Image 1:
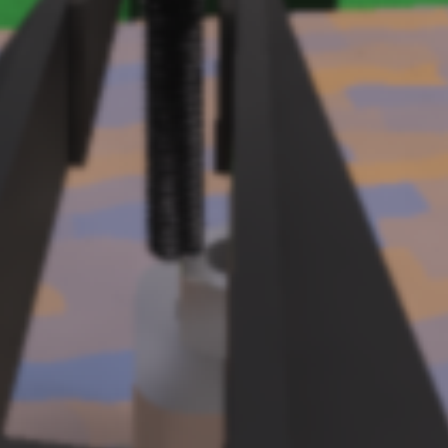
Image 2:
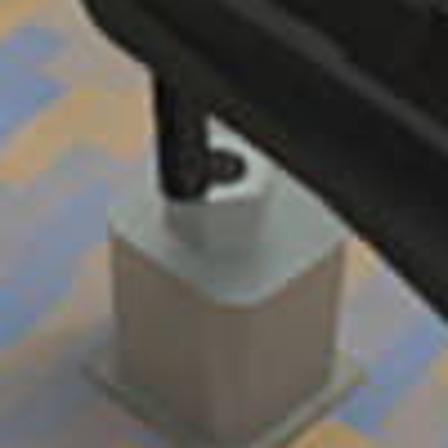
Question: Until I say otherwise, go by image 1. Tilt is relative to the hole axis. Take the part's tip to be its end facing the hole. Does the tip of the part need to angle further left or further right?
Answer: Further left
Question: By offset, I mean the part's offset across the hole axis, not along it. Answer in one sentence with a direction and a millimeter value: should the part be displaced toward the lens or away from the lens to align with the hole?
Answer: It should be displaced 1 mm away from the lens.
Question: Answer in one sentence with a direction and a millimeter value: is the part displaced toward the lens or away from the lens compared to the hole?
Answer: It is displaced 1 mm toward the lens.
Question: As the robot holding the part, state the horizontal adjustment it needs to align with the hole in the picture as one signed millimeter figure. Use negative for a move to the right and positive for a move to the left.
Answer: -8 mm
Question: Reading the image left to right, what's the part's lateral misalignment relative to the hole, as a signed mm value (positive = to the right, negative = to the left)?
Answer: -8 mm
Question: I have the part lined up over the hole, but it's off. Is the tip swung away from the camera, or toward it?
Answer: Toward the camera.
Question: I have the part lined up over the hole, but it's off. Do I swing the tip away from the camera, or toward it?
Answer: Away from the camera.
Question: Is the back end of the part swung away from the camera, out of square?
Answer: Yes
